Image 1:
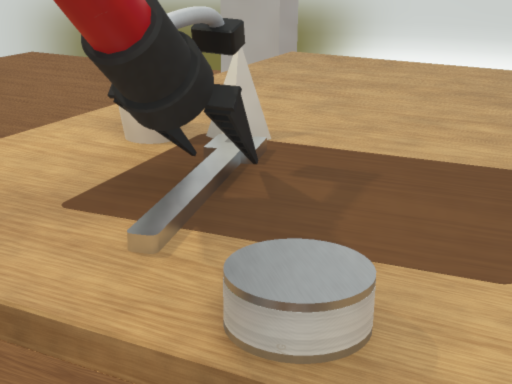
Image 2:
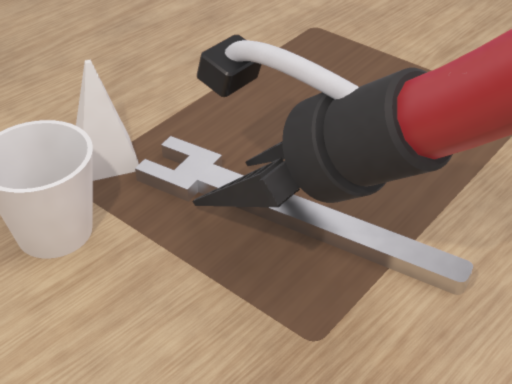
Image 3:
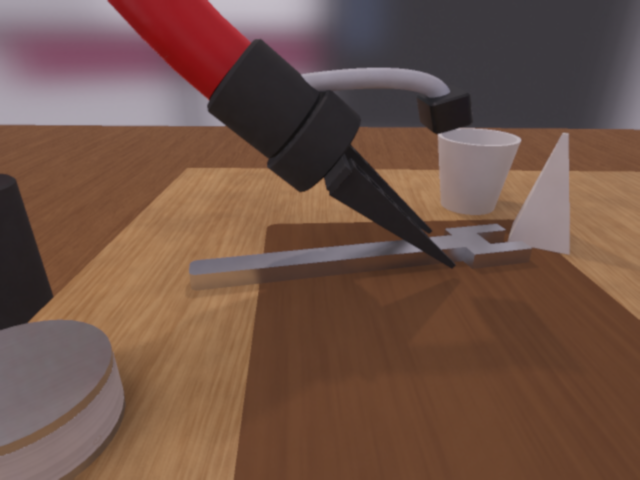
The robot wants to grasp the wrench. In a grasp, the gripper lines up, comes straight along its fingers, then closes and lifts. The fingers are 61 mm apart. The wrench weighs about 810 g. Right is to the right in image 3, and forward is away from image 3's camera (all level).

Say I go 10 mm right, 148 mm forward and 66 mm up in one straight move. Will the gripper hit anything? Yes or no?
No
